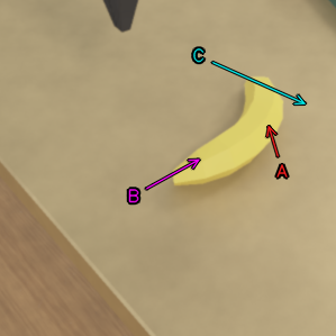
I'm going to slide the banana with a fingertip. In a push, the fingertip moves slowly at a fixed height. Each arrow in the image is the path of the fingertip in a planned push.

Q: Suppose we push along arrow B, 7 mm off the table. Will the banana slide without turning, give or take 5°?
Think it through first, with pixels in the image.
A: The push goes from (146, 188) to (198, 159).
In the image, it goes mostly right.
The center of mass is at (245, 128). Projected to the push's height, it's at (245, 134).
The push's line passes through the center of mass.
Pushing right, through the center of mass, slides it with almost no turn.
Answer: Yes.
